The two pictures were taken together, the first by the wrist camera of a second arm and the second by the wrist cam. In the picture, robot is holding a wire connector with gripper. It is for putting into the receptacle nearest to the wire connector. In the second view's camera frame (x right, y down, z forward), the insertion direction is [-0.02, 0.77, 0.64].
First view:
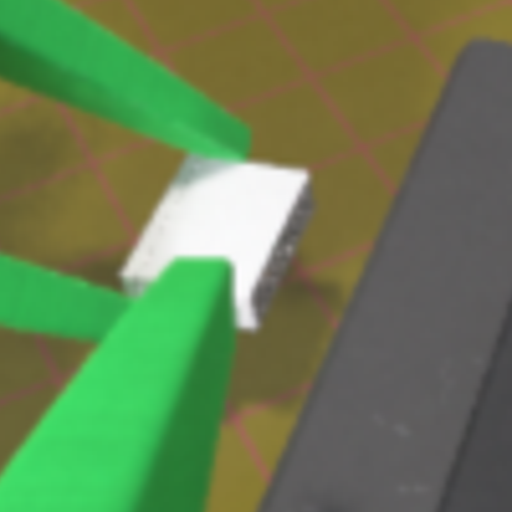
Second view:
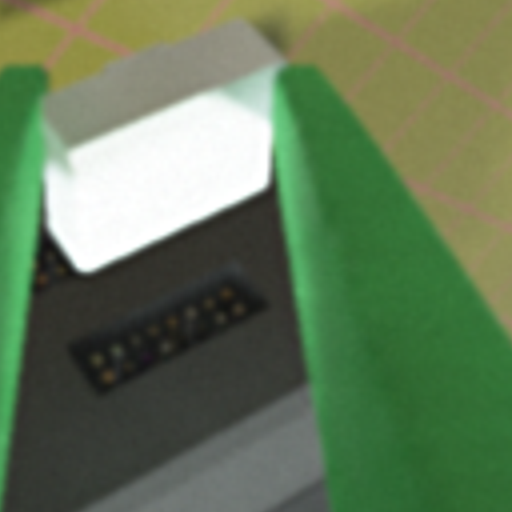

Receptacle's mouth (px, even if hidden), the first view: (407, 259)
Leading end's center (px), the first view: (283, 249)
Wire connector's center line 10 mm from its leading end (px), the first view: (215, 238)
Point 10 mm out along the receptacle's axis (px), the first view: (335, 245)
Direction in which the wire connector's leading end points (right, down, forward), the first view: [0.95, 0.14, -0.28]
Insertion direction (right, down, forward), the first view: [0.95, 0.17, -0.26]
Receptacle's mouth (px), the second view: (169, 326)
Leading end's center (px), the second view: (159, 204)
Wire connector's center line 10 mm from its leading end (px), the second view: (160, 137)
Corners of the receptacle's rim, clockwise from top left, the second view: (63, 346), (234, 260), (272, 306), (98, 398)
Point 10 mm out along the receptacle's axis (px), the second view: (172, 270)
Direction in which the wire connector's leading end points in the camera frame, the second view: [0.00, 0.79, 0.62]
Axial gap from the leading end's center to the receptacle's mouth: 0.0178 m
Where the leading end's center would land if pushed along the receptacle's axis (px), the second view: (156, 307)
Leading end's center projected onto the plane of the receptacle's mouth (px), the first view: (409, 274)
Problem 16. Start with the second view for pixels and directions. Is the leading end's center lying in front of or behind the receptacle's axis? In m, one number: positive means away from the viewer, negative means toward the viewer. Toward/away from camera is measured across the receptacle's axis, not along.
0.0025
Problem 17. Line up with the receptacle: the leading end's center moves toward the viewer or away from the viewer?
Toward
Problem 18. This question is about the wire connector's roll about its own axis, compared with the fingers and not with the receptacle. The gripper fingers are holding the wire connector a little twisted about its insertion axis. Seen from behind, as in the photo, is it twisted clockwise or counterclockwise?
Counterclockwise
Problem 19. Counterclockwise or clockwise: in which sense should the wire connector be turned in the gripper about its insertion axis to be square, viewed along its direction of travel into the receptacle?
Clockwise
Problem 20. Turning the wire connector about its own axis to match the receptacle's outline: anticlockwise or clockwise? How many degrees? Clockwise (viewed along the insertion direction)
0°
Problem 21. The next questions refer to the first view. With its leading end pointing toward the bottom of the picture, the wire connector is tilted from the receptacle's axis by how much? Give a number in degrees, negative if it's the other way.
-1
